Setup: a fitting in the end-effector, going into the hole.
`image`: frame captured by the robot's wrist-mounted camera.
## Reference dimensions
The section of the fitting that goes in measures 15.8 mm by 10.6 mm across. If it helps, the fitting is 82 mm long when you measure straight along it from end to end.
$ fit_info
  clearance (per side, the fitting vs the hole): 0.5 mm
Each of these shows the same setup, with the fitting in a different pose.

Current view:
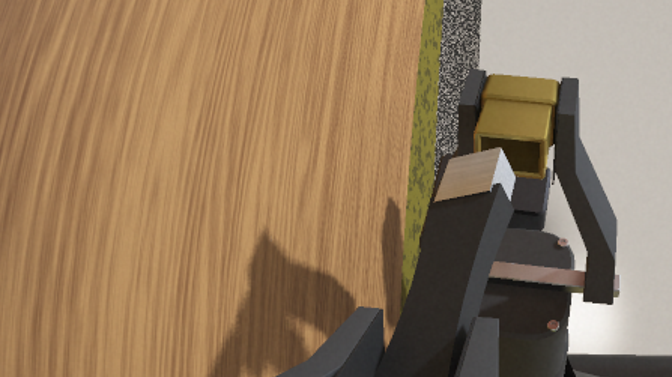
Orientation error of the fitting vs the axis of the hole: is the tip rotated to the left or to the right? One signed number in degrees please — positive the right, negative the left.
1
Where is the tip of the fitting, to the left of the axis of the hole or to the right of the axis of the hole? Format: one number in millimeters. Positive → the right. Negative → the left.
-6.6
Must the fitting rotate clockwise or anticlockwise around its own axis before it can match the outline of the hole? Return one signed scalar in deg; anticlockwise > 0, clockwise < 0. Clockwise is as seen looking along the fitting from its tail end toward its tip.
-22
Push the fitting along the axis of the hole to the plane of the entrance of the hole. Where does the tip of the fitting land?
[487, 151]

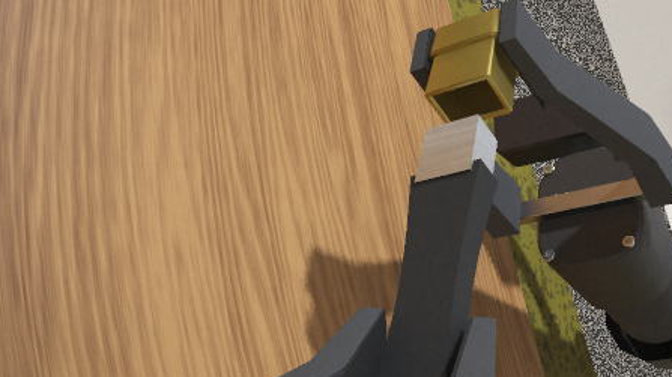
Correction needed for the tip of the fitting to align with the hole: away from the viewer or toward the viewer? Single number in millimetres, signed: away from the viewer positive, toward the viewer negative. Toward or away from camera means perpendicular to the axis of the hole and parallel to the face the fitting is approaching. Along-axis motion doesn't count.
0.1
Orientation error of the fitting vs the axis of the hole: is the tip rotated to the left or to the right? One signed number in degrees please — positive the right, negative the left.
0
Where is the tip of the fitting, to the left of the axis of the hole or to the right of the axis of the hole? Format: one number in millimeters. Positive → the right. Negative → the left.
-0.1
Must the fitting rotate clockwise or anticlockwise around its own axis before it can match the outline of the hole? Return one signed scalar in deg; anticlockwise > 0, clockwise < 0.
0
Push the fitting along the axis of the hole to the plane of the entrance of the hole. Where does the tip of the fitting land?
[467, 103]

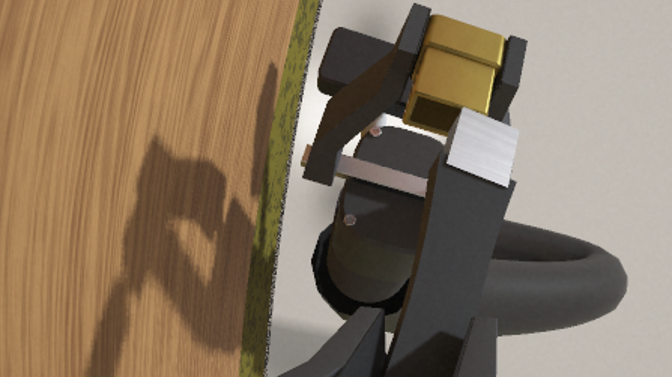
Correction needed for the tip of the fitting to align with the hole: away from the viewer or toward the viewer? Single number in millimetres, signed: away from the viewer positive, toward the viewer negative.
3.6
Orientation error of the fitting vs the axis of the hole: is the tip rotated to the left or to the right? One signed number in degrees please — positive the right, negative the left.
3
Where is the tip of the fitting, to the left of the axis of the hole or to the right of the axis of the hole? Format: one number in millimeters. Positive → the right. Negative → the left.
11.1
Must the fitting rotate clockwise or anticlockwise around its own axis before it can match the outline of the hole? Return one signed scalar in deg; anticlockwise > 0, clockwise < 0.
3
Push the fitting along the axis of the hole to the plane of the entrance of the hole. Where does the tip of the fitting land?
[485, 119]

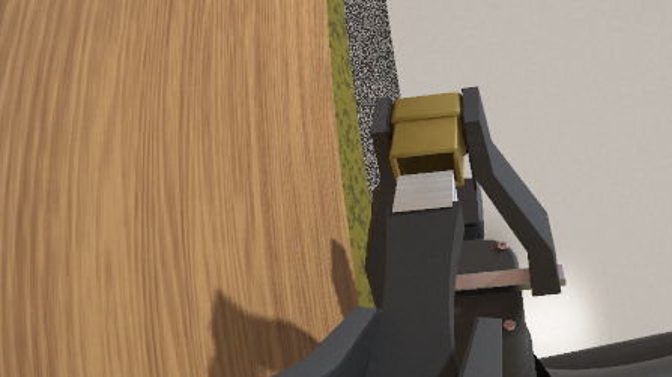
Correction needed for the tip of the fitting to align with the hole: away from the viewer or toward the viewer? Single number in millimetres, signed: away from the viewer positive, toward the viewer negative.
2.0
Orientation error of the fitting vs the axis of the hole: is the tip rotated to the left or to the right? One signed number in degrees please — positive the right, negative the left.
1
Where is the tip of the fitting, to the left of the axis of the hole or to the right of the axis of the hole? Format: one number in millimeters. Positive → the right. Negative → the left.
0.7
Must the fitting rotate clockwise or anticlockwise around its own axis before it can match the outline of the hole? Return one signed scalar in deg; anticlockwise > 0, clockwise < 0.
1
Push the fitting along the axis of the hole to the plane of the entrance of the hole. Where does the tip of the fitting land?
[429, 166]

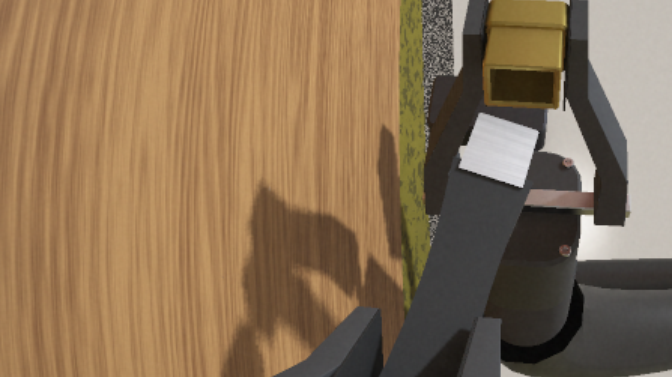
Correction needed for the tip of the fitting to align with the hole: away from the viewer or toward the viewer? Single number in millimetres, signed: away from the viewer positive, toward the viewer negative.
-5.1
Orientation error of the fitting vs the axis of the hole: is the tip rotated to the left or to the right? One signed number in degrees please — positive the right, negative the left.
9
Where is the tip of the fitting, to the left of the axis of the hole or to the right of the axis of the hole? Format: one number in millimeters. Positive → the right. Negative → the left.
-2.8
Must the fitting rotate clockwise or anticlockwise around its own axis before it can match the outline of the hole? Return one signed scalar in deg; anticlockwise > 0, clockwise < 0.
12
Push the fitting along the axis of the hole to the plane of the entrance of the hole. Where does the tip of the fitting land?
[509, 100]

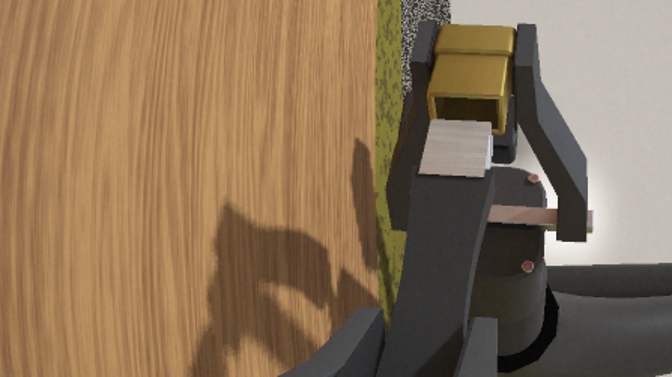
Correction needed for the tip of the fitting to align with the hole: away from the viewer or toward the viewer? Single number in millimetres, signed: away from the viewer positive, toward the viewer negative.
0.0
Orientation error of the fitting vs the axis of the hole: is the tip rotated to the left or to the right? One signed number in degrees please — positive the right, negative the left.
0
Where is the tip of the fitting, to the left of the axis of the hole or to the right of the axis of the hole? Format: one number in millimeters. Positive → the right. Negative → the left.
0.0
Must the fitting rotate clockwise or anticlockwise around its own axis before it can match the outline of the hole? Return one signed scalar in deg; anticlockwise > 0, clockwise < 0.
0
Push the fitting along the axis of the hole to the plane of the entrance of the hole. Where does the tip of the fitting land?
[466, 114]

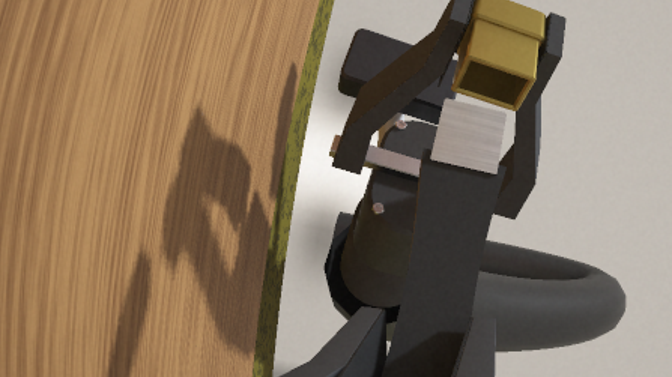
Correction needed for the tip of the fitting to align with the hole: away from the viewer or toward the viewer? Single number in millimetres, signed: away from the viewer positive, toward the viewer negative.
6.1
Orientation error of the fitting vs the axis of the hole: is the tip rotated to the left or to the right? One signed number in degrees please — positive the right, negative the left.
1
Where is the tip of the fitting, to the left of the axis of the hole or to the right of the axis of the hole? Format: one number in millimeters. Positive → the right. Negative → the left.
-3.8
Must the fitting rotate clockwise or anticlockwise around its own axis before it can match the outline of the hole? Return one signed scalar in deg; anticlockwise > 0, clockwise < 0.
-7
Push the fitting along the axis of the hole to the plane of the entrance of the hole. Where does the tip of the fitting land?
[481, 67]

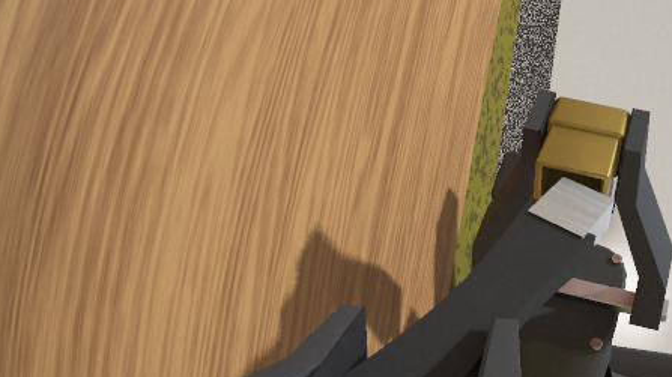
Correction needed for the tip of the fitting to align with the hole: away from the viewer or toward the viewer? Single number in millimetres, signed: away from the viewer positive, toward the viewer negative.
1.2
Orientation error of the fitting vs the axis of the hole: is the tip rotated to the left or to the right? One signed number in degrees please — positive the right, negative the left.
18
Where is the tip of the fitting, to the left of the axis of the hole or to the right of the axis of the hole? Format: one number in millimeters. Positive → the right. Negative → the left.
5.4
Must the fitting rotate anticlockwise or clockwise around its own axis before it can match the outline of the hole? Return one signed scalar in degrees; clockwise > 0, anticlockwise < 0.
0
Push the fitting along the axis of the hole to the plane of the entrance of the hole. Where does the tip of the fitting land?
[589, 192]
